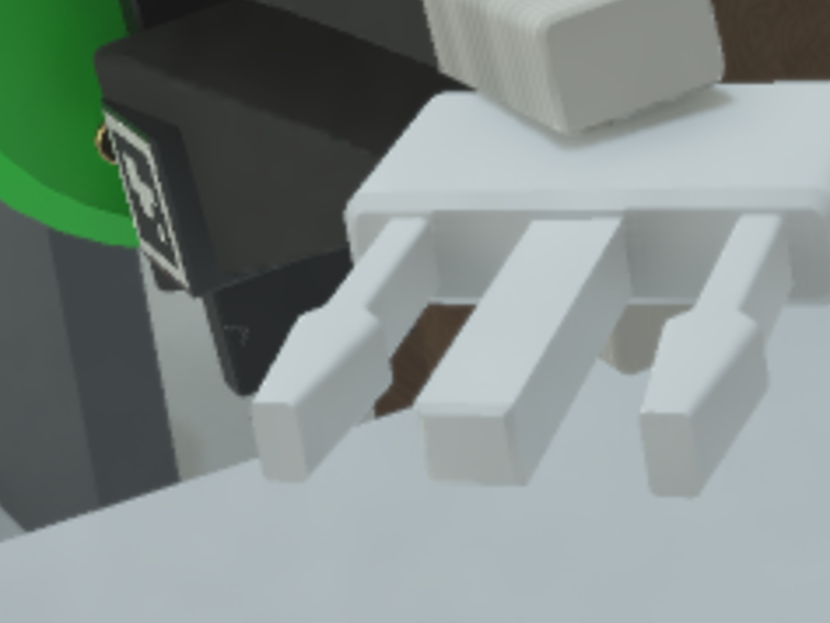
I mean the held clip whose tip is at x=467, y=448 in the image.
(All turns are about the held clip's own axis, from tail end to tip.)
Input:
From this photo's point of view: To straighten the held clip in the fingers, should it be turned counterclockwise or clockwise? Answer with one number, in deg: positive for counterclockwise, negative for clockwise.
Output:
5
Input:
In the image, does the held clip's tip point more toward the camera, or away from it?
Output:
Toward
